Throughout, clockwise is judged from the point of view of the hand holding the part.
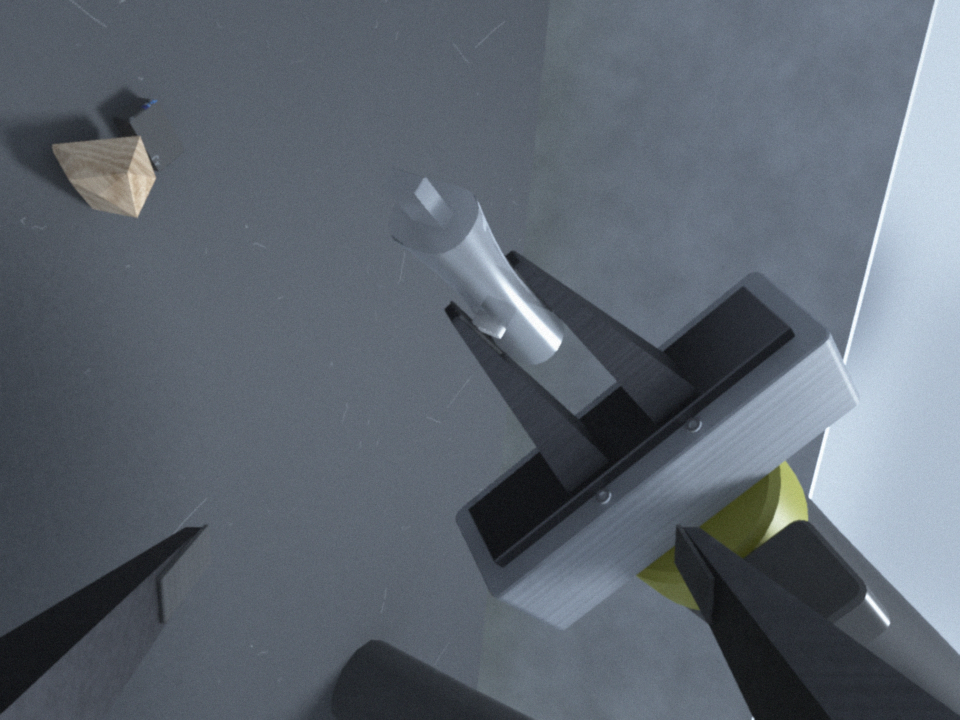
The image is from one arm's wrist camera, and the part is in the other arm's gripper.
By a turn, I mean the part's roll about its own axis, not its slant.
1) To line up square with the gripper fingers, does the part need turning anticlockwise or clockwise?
Anticlockwise

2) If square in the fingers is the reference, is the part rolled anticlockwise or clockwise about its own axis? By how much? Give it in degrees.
Clockwise, 26°
